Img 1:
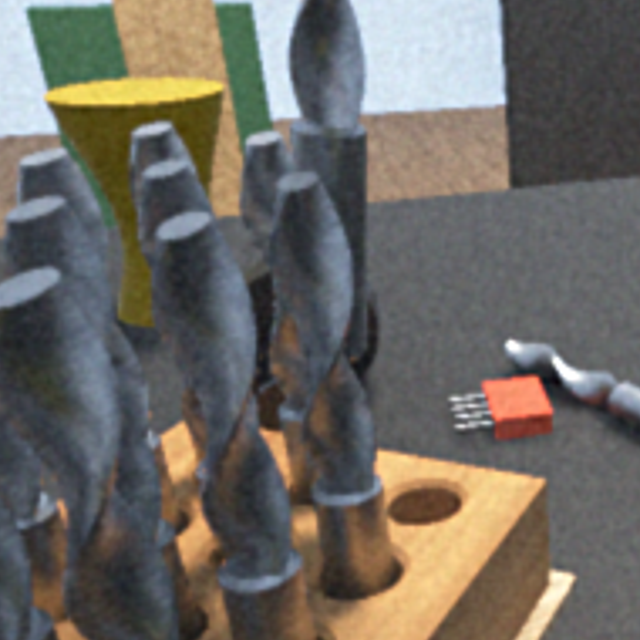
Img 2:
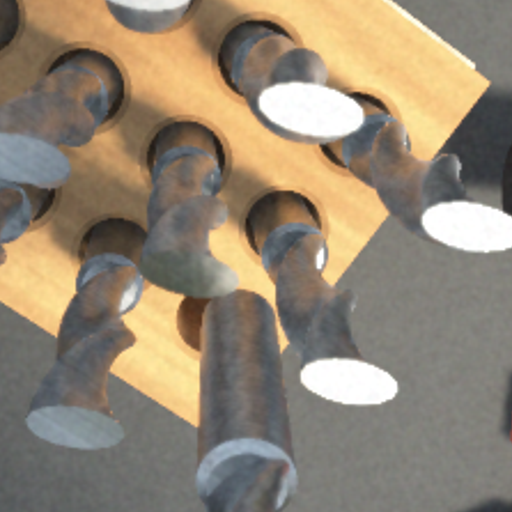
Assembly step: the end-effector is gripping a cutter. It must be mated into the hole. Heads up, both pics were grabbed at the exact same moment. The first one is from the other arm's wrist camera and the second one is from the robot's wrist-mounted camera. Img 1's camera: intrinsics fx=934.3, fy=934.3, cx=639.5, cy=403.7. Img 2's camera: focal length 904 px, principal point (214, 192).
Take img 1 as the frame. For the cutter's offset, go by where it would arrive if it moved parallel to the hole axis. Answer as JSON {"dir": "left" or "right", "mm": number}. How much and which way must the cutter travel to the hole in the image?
{"dir": "right", "mm": 11}
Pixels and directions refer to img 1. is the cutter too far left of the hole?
yes
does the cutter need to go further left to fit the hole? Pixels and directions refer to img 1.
no
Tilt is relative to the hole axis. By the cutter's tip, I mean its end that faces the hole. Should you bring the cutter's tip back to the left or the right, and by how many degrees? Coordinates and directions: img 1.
The right, 7°
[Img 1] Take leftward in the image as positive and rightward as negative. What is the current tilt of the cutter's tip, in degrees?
7°
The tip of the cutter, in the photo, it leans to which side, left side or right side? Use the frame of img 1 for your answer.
left
